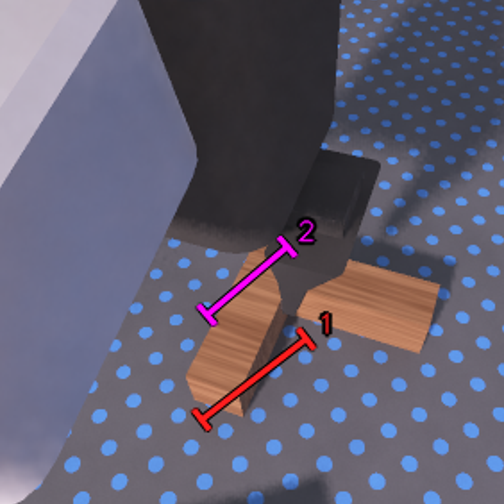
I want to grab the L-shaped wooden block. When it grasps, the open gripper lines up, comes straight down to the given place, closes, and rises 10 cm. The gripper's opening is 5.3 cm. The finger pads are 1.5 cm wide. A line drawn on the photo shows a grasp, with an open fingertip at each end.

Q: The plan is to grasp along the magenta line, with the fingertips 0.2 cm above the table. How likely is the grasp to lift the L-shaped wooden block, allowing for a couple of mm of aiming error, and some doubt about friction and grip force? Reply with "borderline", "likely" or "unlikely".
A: unlikely
